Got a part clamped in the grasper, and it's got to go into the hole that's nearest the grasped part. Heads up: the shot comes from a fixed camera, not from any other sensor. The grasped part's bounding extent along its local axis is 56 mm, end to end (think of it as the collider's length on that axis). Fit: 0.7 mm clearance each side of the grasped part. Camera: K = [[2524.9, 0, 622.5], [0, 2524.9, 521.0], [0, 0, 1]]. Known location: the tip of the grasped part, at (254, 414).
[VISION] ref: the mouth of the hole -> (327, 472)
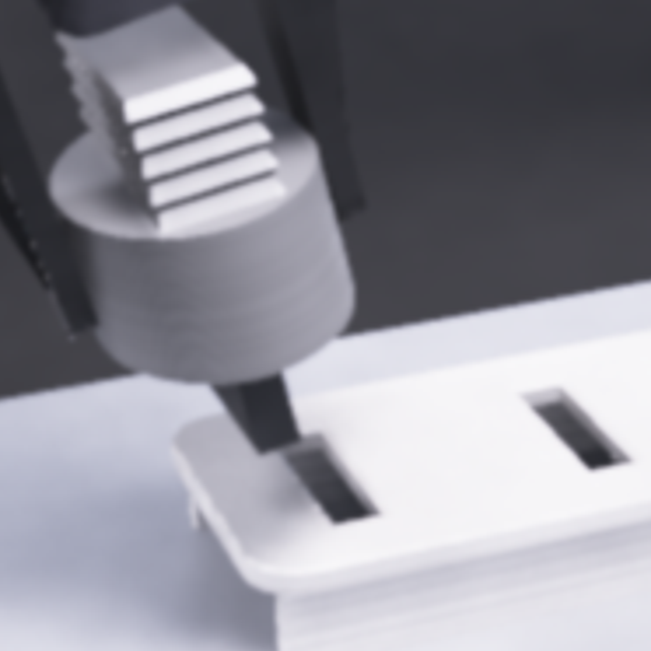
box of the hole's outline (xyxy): [271, 425, 386, 523]
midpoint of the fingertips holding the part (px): (214, 267)
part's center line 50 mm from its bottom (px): (159, 88)
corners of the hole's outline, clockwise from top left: (271, 435), (320, 425), (386, 512), (334, 523)
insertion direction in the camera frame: [-0.01, 0.87, 0.49]
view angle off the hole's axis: 62°
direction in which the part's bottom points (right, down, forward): [0.19, 0.86, 0.48]
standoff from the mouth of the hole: 15.3 mm
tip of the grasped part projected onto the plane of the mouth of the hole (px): (261, 507)
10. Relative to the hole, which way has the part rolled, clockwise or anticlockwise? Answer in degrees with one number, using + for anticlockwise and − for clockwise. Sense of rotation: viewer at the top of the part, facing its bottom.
-1
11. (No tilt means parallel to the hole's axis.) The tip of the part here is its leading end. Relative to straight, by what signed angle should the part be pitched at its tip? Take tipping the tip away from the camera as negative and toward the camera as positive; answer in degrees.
-2°
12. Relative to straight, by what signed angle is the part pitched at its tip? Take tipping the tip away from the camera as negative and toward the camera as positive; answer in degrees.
+2°
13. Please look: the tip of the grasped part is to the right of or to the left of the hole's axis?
left
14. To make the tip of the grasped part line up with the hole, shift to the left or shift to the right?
right
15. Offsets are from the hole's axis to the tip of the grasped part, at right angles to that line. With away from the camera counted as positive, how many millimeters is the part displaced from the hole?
-9.3 mm
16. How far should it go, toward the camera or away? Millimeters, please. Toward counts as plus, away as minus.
-9.3 mm
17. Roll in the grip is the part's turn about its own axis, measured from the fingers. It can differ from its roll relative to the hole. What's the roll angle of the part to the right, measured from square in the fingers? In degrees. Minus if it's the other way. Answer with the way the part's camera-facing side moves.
0
